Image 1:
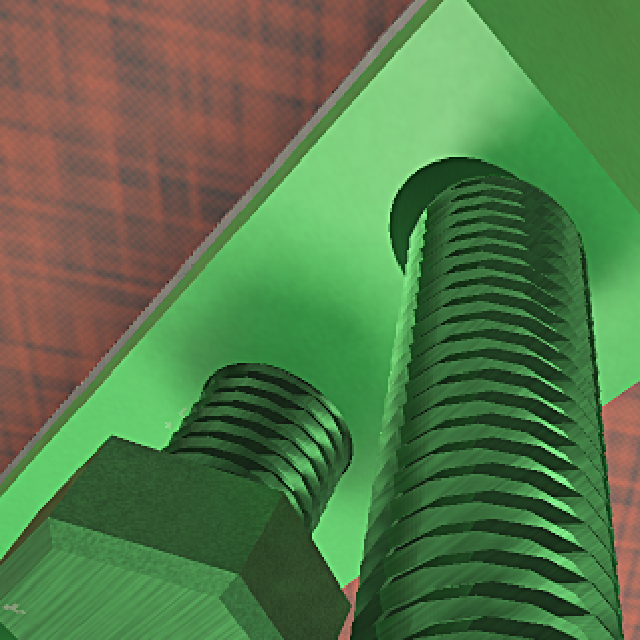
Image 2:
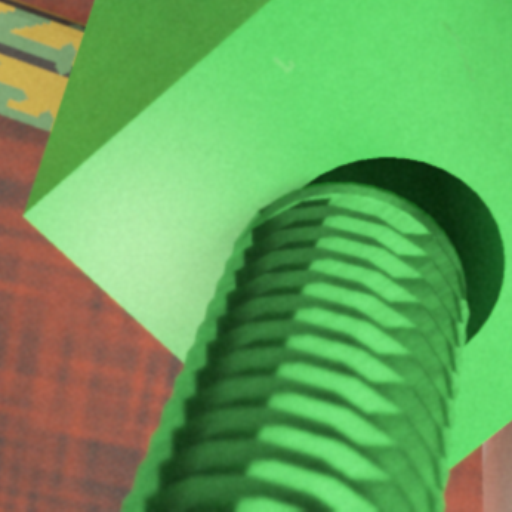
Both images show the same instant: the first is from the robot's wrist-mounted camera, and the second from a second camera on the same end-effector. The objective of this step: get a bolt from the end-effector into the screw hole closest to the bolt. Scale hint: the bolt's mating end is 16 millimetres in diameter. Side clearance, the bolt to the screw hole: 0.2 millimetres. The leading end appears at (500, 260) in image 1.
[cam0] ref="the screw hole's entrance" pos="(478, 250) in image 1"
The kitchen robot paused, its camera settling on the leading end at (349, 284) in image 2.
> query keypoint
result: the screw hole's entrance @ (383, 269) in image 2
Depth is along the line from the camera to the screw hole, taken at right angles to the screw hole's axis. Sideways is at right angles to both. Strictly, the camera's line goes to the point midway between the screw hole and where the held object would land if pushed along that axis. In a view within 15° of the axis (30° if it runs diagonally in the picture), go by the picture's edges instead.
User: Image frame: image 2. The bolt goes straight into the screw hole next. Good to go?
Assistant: No. Swing the bolt's tail end 12° right, pivoting on its leading end. Move the bolt 2.4 mm right. Then guide it straight in.
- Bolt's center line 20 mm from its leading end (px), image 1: (497, 377)
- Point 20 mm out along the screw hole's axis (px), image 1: (423, 371)
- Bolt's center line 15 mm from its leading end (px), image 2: (311, 426)
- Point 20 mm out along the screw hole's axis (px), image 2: (413, 452)
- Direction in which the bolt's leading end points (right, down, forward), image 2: [0.13, -0.32, 0.94]
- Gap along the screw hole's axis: 1.6 mm
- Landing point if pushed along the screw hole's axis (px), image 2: (348, 271)
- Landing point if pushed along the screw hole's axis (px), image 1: (503, 252)
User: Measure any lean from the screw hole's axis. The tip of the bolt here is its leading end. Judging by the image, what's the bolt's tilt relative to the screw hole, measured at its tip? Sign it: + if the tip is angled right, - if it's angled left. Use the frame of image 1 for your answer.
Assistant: -9°
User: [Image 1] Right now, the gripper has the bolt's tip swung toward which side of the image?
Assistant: Left
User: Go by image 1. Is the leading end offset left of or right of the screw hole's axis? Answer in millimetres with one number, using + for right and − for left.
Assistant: 2.0
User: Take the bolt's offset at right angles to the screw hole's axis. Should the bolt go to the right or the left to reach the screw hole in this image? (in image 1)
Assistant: The left
